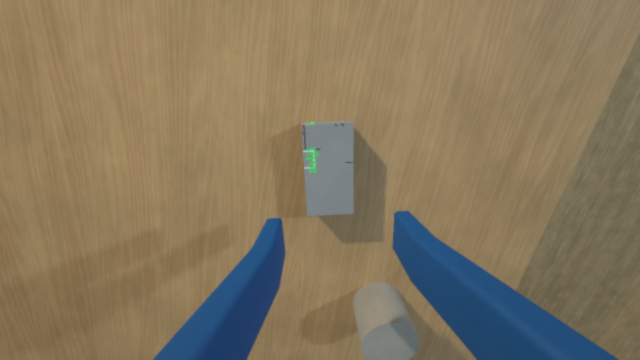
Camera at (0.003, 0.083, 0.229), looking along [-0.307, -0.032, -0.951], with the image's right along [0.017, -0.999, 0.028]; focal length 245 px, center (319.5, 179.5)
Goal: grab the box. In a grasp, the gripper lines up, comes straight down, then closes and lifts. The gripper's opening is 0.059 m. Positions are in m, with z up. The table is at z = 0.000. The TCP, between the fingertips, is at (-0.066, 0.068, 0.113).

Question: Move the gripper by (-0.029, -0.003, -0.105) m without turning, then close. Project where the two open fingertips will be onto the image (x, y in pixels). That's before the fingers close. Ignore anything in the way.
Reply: (300, 206) and (360, 203)

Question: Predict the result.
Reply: It's held firmly, and lifts cleanly.
